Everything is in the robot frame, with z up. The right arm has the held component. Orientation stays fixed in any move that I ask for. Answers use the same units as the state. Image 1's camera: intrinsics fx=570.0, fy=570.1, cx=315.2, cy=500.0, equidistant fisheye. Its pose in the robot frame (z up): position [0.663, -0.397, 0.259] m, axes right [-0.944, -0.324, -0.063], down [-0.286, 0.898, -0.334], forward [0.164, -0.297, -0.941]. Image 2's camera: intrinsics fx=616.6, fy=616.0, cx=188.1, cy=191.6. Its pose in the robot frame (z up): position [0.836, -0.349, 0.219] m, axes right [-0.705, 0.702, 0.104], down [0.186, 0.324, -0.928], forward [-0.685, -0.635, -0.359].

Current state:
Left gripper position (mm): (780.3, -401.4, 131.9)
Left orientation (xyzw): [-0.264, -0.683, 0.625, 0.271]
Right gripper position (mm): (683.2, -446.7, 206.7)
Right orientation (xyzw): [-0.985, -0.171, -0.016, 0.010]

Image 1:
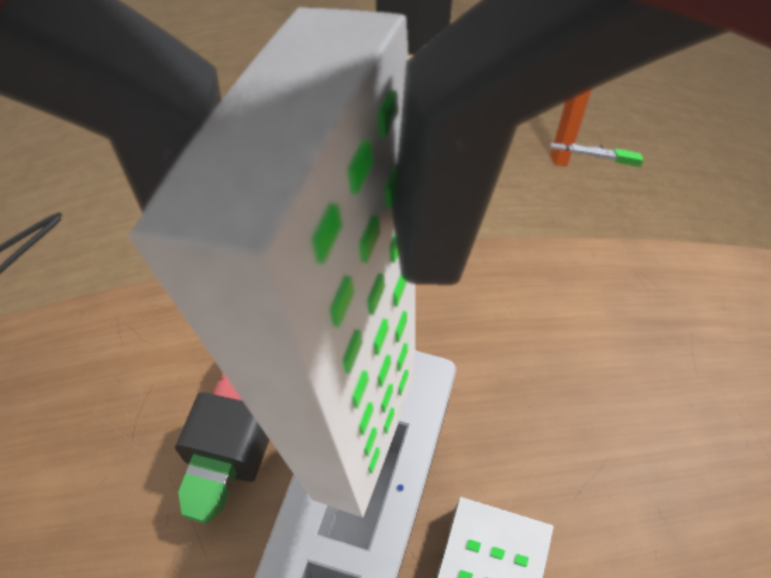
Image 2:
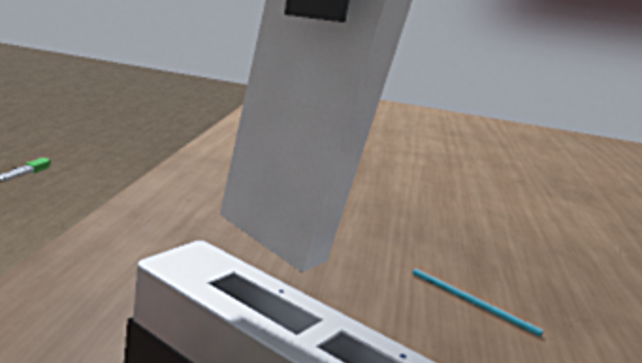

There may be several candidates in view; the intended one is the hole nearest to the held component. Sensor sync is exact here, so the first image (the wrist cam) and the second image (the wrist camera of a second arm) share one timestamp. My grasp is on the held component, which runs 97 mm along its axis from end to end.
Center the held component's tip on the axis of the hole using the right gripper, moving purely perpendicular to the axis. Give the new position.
(682.8, -446.0, 206.7)

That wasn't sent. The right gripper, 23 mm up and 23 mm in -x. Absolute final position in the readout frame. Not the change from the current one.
(660.2, -446.7, 229.7)
